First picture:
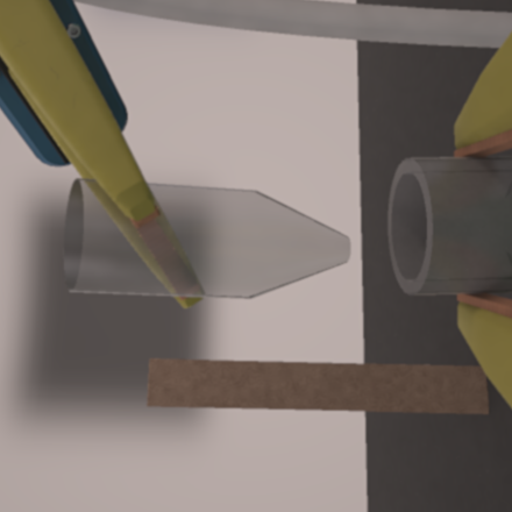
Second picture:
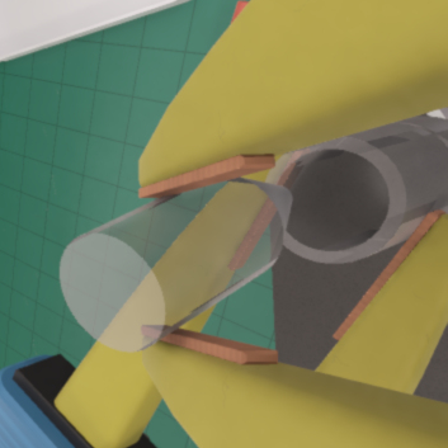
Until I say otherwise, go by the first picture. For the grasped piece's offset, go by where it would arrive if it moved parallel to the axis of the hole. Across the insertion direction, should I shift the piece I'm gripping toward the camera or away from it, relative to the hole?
I should shift it toward the camera.

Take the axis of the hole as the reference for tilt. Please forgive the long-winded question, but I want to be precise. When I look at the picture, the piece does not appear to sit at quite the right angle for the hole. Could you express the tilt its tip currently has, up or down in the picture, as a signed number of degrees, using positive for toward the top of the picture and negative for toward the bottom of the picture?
-4°

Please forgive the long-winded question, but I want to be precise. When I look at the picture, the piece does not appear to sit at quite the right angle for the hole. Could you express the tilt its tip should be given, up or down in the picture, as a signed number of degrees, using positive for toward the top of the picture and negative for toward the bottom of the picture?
+4°

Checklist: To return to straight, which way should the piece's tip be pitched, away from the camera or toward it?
The tip should be pitched 7° toward the camera.

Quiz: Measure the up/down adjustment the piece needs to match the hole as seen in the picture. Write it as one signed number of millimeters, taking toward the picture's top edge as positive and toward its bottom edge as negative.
+4.1 mm

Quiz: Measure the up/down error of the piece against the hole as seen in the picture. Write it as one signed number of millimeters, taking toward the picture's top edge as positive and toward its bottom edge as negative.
-4.1 mm
